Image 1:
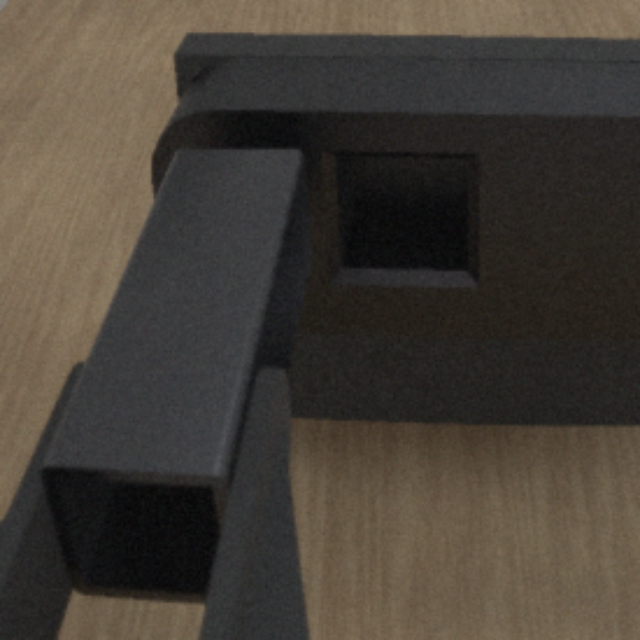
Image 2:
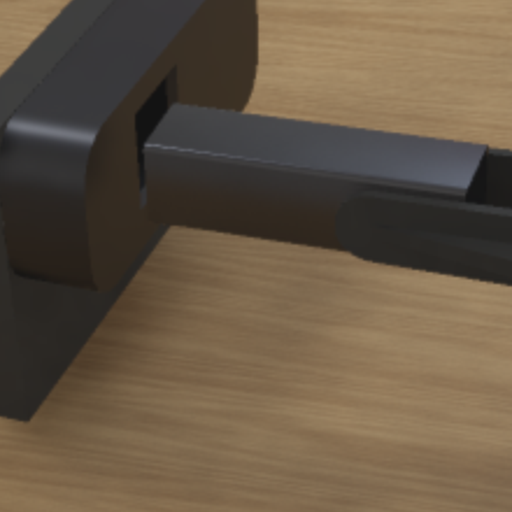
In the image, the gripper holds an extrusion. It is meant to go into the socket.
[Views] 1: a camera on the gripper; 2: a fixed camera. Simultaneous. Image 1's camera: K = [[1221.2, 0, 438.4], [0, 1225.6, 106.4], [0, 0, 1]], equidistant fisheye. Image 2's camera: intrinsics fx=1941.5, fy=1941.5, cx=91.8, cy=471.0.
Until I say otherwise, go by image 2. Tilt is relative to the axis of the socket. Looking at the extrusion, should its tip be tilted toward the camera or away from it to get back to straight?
away
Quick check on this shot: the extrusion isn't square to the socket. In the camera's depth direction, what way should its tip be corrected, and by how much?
Away from the camera, 2°
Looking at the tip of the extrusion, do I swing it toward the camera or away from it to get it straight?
Away
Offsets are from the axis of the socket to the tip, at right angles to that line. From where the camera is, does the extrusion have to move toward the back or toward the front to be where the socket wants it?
back
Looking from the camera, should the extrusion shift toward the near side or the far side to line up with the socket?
Far side
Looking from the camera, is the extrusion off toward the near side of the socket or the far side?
Near side
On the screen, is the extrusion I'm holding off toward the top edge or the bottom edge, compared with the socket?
bottom
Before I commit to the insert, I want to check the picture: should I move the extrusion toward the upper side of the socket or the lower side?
Move it toward the upper side in the picture.
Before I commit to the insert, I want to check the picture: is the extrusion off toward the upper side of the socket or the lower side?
It's off toward the lower side in the picture.
